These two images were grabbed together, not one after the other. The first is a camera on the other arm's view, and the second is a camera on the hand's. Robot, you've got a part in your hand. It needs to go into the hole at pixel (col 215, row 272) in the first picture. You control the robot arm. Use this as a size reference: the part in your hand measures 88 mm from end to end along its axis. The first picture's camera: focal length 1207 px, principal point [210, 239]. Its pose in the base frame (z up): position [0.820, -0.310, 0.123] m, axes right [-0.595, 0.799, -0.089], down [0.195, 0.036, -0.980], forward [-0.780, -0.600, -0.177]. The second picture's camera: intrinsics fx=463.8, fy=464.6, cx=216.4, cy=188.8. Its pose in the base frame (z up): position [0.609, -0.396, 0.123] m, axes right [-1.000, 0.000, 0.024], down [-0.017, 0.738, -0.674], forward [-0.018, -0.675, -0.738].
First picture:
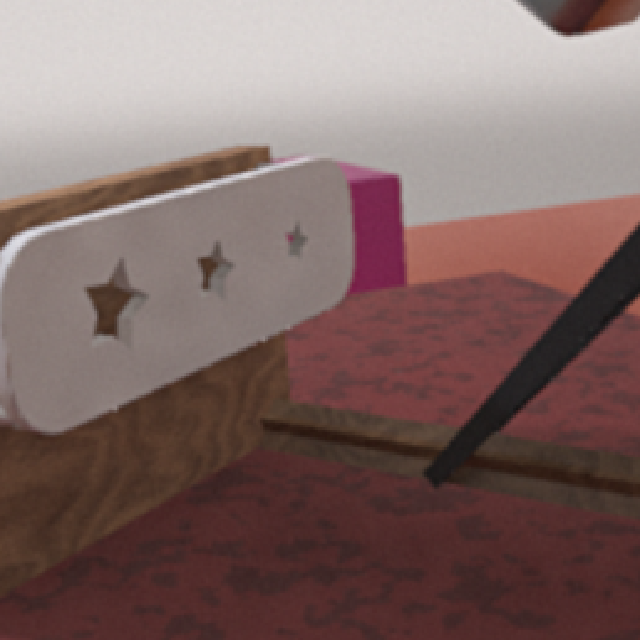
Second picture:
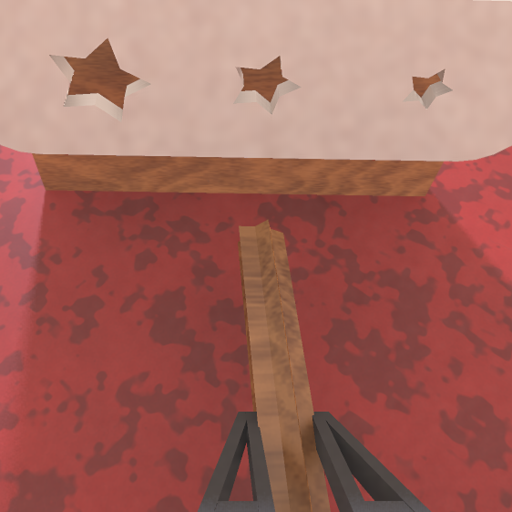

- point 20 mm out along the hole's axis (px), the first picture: [285, 276]
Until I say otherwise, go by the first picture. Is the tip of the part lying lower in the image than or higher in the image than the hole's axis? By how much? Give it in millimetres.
34.7 mm lower
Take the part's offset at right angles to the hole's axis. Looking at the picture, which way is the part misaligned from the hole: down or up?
Down
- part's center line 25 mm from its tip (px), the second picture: [270, 326]
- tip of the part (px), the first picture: [271, 425]
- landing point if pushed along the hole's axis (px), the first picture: [232, 419]
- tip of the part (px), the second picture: [258, 233]
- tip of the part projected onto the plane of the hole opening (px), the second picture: [255, 199]
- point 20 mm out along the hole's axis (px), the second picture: [271, 149]
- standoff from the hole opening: 11.7 mm
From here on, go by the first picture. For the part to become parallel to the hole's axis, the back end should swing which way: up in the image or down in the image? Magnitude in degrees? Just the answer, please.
1° up
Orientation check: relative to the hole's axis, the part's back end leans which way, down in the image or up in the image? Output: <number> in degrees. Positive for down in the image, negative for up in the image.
1
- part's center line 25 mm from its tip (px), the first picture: [366, 442]
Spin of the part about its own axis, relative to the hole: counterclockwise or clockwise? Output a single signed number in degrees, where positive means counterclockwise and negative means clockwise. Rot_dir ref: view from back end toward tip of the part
1
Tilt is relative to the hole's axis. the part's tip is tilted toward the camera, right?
yes
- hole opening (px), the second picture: [264, 86]
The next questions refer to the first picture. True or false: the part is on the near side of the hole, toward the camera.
False
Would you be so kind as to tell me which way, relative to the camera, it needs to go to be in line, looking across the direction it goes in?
Toward the camera
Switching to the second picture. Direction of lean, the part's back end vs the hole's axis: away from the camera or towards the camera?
away
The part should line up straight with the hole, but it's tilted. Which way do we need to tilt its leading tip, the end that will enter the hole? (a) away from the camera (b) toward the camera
a
